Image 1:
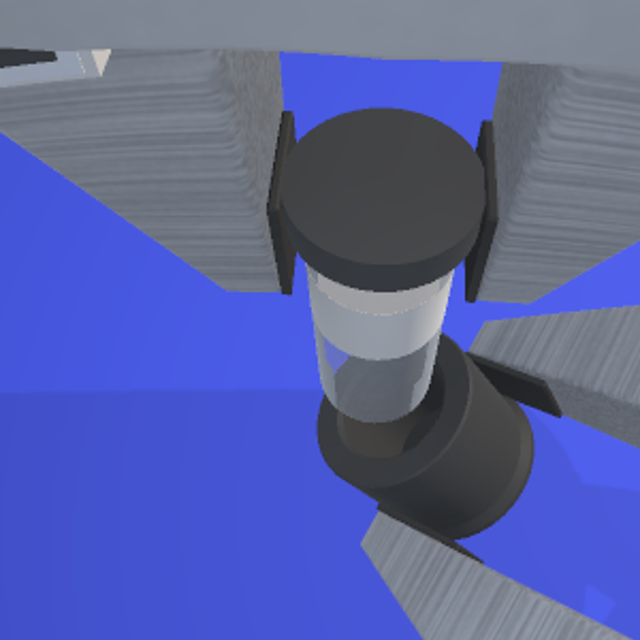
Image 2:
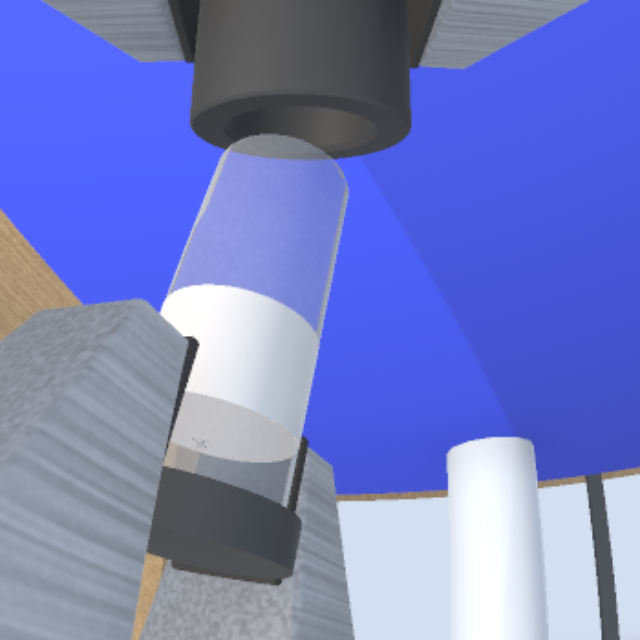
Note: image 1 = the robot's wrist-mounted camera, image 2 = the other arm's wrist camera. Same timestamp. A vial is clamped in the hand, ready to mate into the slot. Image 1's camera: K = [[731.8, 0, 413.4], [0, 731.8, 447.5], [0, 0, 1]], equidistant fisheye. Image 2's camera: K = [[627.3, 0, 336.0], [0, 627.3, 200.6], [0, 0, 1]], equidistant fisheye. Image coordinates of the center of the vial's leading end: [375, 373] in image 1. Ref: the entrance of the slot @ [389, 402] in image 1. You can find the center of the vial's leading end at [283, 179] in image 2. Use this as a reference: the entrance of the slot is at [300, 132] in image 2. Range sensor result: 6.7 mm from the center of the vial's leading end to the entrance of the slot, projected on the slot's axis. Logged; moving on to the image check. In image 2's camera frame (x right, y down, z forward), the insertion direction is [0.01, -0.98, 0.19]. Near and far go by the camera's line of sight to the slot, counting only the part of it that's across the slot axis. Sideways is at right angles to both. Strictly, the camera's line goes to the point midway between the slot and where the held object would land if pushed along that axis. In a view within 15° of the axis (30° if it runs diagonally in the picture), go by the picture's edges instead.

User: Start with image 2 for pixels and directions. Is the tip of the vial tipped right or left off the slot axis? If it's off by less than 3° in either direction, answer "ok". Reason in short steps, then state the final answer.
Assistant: Tip at [283, 179]
30 mm back along its center line: [225, 380]
If it were straight, that would be at [280, 406]
The difference has a component of 47.4 px left
At about 8.49 px/mm, that's 47.4 / 8.49 = 5.6 mm
Its back end leans asin(5.6 / 30) = 11° that way, so its tip points right
So: Right
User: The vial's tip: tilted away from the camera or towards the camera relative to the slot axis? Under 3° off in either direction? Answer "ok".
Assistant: Away
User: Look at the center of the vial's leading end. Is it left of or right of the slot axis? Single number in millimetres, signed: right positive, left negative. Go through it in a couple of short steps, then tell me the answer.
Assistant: Tip at [283, 179], slot at [300, 132]
Gap along the axis ≈ 6.7 mm
Pushed straight in, it lands at [284, 132]
Its miss has a component of 15.5 px left
Scale that way ≈ 7.32 px/mm
Offset = 15.5 / 7.32 = 2.1 mm
So: -2.1
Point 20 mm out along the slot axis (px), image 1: [322, 344]
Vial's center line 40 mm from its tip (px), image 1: [381, 228]
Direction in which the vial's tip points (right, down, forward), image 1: [-0.07, 0.32, 0.95]
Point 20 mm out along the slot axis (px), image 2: [297, 279]
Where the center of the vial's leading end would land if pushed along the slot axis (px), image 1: [395, 392]
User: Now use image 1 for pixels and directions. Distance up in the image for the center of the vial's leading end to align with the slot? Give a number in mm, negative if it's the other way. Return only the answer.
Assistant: -2.0
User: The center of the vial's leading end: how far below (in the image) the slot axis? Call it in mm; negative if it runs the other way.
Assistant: -2.0
